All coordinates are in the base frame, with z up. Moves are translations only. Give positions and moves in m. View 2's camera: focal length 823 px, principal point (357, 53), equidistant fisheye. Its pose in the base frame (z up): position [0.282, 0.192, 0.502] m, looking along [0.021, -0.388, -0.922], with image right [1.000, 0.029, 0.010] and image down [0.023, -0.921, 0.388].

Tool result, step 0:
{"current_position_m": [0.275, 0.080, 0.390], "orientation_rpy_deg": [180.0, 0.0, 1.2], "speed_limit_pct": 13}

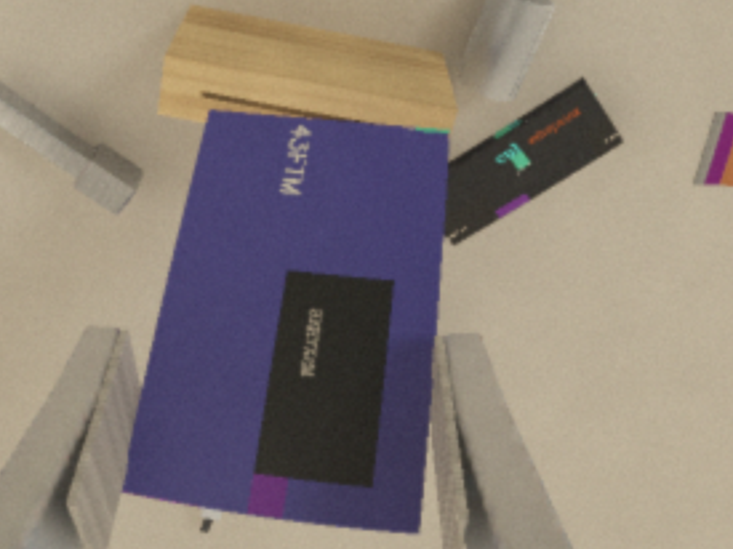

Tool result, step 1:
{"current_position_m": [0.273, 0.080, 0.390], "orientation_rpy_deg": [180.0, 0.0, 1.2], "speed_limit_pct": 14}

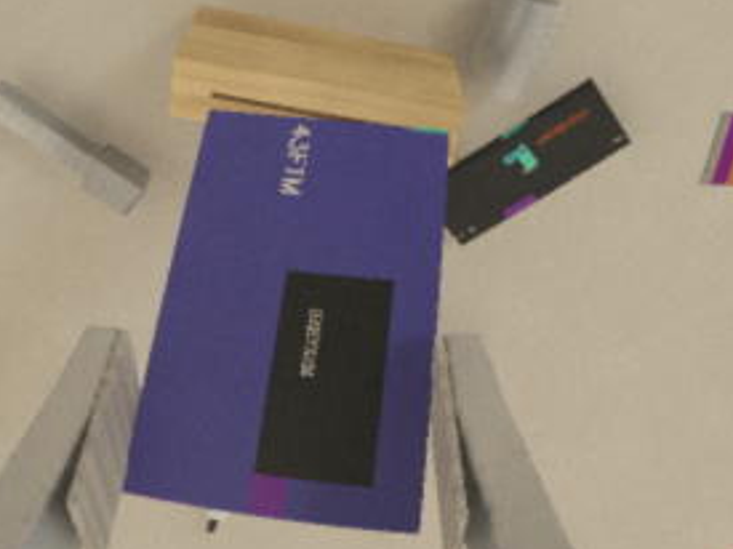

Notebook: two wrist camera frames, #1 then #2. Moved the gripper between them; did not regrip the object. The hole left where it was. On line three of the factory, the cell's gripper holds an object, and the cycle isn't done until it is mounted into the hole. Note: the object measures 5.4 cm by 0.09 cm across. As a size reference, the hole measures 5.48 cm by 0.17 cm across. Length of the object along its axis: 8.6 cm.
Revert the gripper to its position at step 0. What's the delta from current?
[0.002, 0.000, 0.000]

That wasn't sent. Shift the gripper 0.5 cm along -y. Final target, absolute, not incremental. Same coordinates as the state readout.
[0.273, 0.075, 0.390]
